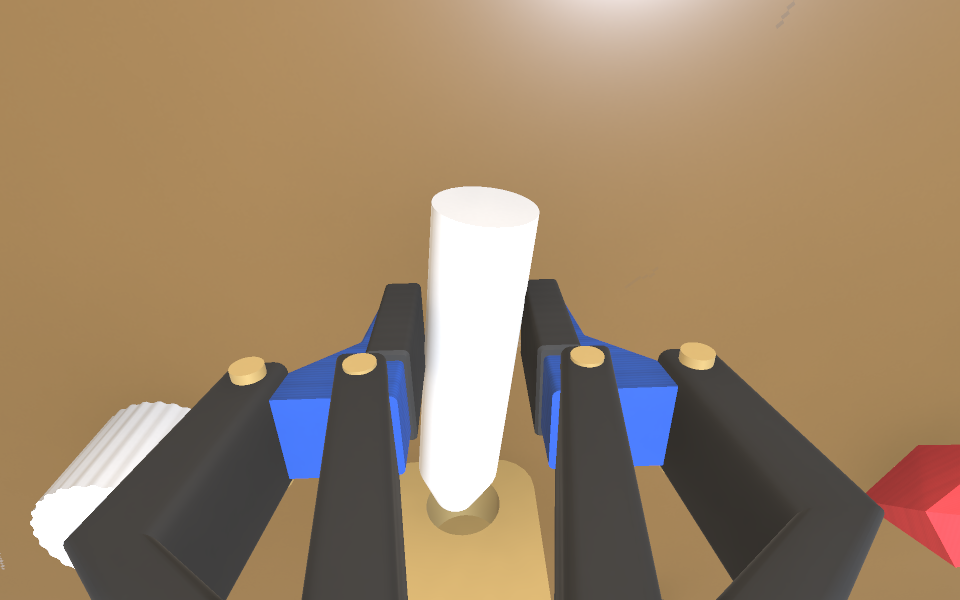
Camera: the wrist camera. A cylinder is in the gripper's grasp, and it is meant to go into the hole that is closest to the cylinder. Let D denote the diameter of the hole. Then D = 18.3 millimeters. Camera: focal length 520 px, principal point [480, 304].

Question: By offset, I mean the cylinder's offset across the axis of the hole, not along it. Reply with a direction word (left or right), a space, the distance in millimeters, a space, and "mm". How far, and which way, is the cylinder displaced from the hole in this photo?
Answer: left 2 mm
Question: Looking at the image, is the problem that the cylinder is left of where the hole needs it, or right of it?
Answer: It's left of it.
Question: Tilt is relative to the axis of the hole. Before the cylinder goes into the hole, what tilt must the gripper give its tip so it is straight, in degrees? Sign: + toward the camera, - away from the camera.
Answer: +4°
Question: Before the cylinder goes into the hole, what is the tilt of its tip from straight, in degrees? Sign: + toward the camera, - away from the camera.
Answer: -4°
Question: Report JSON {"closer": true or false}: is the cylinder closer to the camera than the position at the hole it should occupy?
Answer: {"closer": true}
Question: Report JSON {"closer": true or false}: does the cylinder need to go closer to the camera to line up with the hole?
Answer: {"closer": false}
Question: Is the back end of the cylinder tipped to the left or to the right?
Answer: right
